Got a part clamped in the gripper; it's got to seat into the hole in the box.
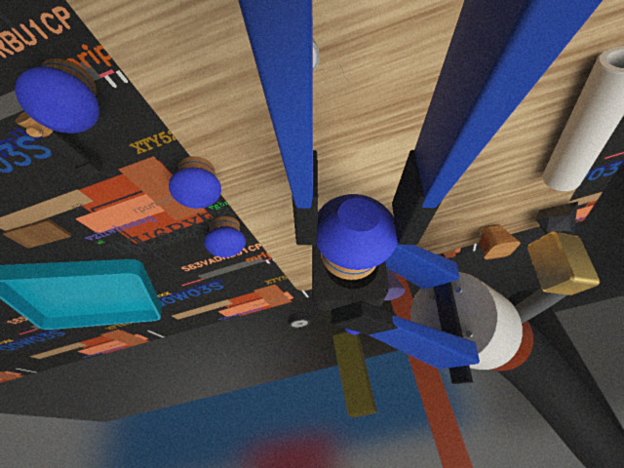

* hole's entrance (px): (351, 263)
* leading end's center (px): (349, 255)
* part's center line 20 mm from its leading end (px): (355, 230)
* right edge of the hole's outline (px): (378, 269)
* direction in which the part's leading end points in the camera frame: [-0.04, 0.58, 0.82]
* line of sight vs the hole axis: 26°
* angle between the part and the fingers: 6°
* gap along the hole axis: 18.4 mm
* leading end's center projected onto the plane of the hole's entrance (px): (345, 271)
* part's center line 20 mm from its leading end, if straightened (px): (353, 233)
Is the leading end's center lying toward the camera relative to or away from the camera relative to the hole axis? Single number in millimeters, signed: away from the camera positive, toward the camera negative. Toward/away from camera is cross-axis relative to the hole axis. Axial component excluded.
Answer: -5.0
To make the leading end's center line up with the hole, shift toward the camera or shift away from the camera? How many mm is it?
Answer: away, 5.0 mm
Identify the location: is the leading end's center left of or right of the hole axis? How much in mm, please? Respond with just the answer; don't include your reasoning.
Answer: left, 2.1 mm
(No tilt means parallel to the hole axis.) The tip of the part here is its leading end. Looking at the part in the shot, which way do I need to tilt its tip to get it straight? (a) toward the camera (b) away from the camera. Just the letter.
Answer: b
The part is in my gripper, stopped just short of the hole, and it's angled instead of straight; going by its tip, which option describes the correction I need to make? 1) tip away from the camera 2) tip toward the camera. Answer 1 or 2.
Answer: 1
